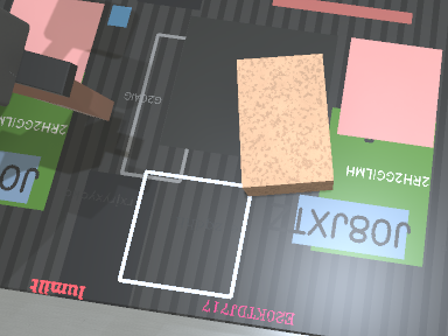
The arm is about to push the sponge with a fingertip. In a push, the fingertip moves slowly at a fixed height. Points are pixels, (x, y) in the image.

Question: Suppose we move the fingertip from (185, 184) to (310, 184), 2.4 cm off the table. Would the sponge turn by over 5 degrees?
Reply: Yes
